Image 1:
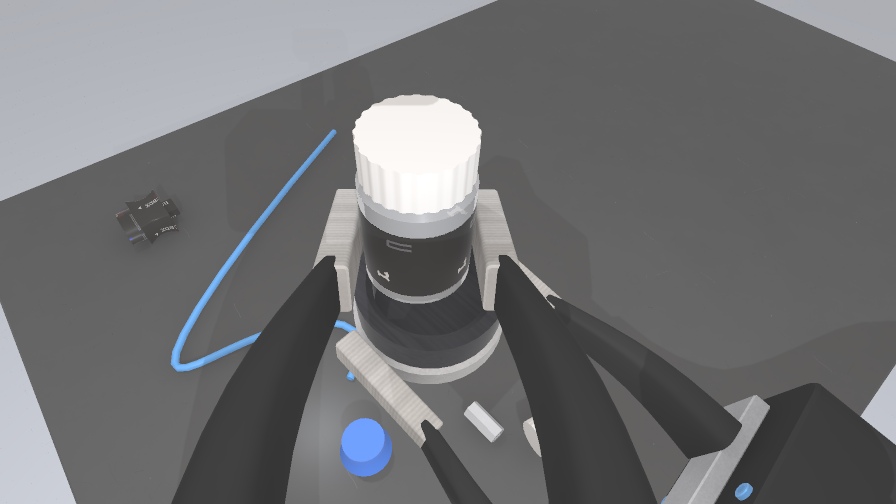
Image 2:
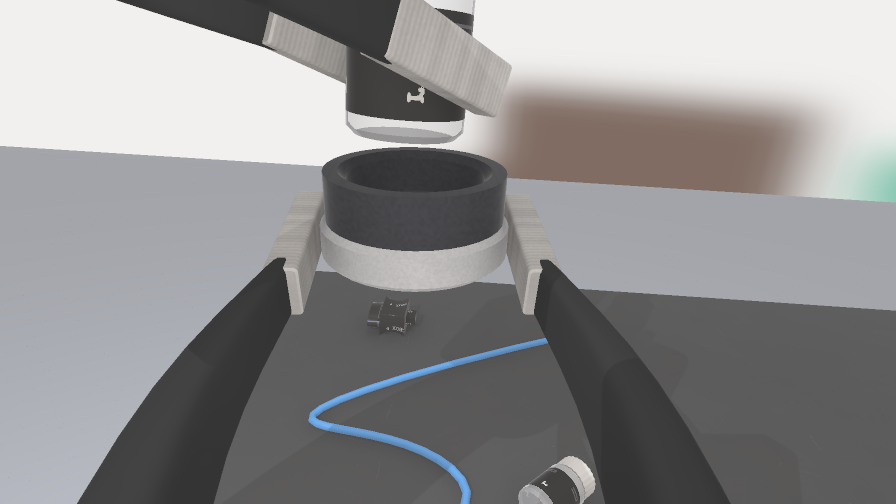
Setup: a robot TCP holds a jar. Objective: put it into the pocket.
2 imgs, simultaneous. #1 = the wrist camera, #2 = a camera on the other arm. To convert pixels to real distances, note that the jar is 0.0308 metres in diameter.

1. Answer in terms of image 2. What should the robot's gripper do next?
Tilt the jar's back end 3.0° to the left and 3.0° toward the viewer, pivoting on its leading end. Shift the jar 2.9 mm to the right and 3.0 mm toward the viewer. Then guide it straight in.
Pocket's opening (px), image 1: (431, 279)
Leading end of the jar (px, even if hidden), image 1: (417, 264)
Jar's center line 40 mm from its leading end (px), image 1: (417, 163)
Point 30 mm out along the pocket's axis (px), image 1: (433, 219)
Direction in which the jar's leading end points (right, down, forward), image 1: [-0.04, 0.63, 0.77]
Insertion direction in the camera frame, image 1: [-0.05, 0.57, 0.82]
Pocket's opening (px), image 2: (415, 168)
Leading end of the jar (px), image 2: (404, 134)
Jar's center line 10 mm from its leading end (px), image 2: (406, 95)
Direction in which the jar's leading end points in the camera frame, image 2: [-0.08, 0.93, 0.36]
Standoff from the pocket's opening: 8.2 mm
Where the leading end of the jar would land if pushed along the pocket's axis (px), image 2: (404, 165)
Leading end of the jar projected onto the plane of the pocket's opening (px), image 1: (417, 279)
